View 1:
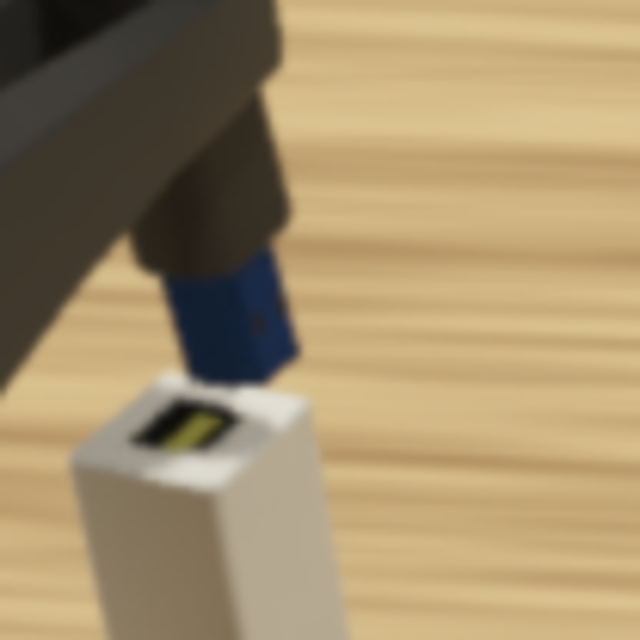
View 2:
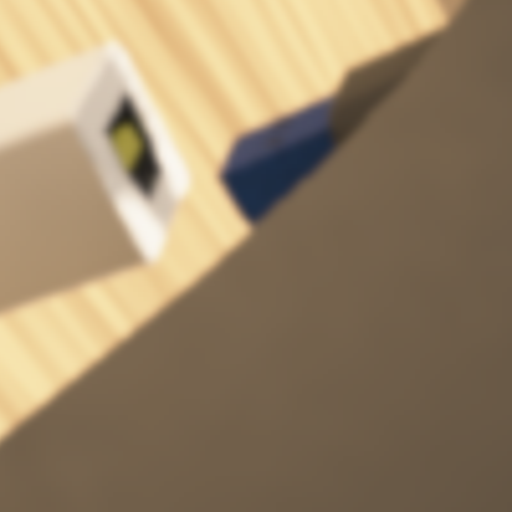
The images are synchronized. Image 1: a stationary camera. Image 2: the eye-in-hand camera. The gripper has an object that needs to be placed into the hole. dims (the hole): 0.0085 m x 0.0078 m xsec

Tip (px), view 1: x=249, y=367
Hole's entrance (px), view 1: x=189, y=427
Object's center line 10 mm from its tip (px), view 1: x=221, y=264
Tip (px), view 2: x=243, y=190
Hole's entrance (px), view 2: x=135, y=148
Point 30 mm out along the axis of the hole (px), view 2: x=446, y=33
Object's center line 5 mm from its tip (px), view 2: x=291, y=169
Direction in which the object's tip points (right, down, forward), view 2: [-0.90, 0.40, 0.20]
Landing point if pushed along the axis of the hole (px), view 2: x=173, y=215
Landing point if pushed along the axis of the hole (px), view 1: x=262, y=440
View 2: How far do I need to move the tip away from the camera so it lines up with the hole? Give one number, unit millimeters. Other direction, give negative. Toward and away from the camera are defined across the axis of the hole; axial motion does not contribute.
-3
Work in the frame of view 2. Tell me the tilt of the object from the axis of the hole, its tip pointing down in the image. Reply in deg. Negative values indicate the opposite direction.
4
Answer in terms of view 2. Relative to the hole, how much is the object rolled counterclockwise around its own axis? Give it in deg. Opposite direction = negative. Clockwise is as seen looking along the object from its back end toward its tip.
-1
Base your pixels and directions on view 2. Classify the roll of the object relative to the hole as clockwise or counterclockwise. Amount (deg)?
1° clockwise
